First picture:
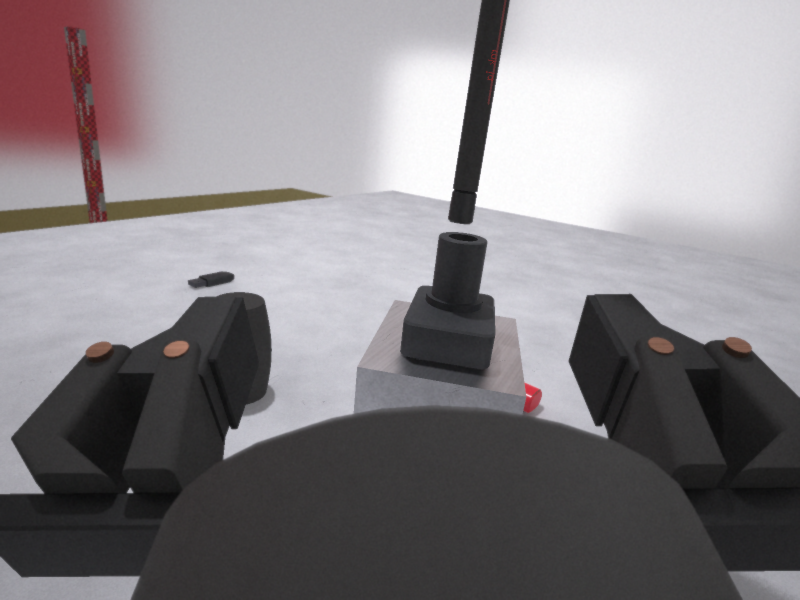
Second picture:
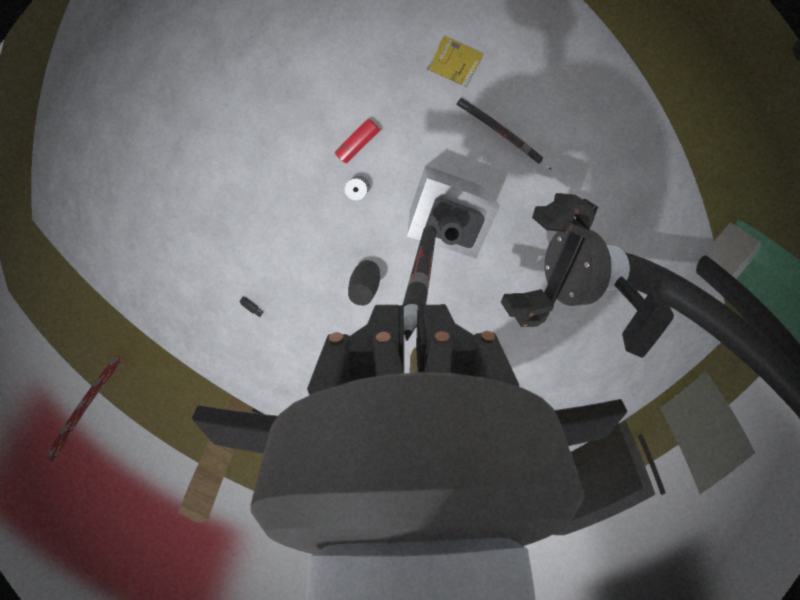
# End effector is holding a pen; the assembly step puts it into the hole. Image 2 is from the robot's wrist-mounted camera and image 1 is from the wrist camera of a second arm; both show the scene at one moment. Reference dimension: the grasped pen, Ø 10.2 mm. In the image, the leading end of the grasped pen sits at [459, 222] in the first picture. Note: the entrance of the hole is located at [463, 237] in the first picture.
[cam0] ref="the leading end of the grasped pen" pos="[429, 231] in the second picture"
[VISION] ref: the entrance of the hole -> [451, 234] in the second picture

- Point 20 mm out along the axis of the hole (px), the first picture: [471, 183]
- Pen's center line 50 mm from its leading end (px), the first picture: [480, 92]
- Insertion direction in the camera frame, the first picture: [-0.10, 0.93, 0.35]
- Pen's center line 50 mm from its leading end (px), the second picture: [424, 256]
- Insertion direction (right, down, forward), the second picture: [0.05, -0.57, 0.82]
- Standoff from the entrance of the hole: 2.1 mm
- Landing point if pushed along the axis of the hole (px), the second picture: [429, 230]
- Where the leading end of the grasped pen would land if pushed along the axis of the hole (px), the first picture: [459, 228]
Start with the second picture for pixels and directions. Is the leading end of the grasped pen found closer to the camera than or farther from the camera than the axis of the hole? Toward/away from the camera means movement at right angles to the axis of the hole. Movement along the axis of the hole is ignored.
Closer
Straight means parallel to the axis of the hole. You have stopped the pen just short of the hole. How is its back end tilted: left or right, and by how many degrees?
Left, 5°
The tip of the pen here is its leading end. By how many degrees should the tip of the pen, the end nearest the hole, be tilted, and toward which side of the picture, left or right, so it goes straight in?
5° to the left
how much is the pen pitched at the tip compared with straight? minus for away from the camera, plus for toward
-4°
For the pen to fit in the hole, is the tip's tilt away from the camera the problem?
Yes
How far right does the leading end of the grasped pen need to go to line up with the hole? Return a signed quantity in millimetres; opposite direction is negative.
16.0
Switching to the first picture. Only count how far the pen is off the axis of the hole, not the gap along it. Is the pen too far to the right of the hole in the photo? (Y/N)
N
